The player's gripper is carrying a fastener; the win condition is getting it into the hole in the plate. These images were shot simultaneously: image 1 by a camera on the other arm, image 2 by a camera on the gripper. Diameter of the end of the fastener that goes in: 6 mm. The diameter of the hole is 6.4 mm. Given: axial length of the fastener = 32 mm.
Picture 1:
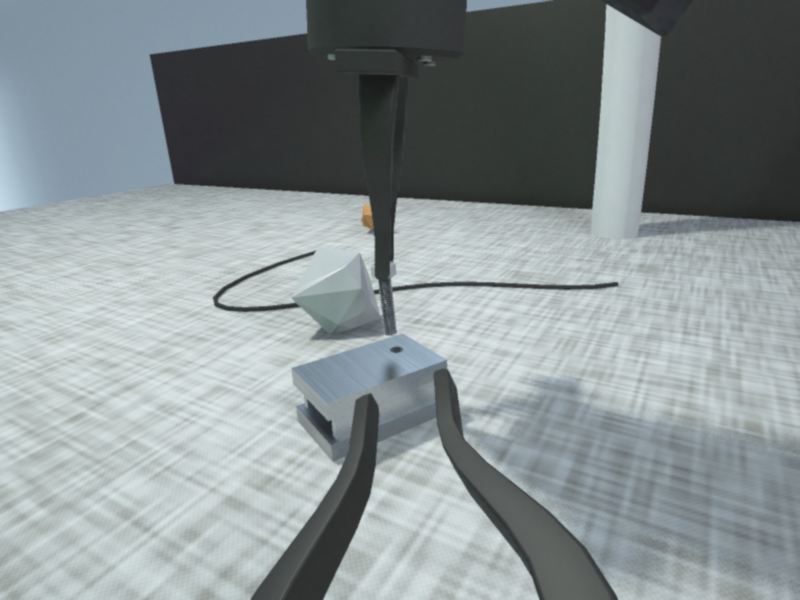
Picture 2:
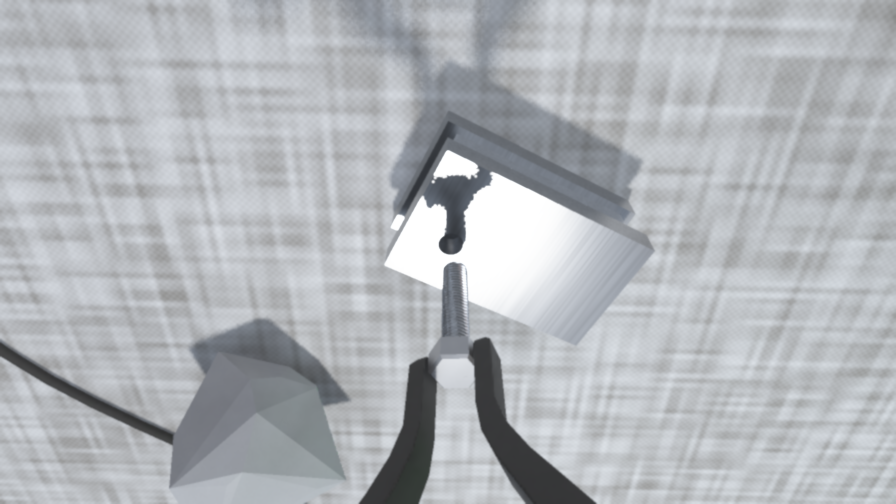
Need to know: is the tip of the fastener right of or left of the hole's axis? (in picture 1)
Left

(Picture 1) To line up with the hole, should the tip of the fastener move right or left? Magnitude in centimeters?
0.24 cm right

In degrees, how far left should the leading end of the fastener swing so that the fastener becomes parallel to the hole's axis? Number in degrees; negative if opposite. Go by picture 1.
3

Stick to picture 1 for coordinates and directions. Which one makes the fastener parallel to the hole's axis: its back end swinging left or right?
Right

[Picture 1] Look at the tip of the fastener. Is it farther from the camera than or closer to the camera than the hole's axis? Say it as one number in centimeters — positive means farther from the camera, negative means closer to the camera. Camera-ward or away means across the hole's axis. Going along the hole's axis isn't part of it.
0.01

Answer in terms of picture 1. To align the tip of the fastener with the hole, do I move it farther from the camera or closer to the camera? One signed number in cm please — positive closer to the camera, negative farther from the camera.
0.01

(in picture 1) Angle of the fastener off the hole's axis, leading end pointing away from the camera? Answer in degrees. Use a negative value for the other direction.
-2

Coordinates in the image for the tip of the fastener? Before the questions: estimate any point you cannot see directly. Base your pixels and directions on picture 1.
(390, 333)

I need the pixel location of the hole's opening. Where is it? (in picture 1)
(396, 349)

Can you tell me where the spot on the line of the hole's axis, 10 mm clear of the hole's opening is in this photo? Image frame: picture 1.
(395, 329)

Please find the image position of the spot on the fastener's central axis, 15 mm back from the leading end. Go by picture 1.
(387, 301)

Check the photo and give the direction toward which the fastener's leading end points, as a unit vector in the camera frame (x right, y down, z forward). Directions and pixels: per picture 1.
[0.10, 0.94, 0.32]

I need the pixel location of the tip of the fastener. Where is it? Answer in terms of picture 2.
(455, 270)

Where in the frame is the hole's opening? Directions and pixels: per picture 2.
(450, 244)

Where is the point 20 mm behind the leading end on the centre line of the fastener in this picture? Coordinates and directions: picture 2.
(455, 329)

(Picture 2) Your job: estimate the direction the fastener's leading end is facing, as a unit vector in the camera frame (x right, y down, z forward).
[0.01, -0.59, 0.81]

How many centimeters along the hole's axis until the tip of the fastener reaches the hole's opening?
0.81 cm

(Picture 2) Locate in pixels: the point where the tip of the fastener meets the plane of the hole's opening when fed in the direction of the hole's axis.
(455, 251)

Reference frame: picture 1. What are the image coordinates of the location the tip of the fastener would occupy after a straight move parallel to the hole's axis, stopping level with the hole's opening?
(391, 349)
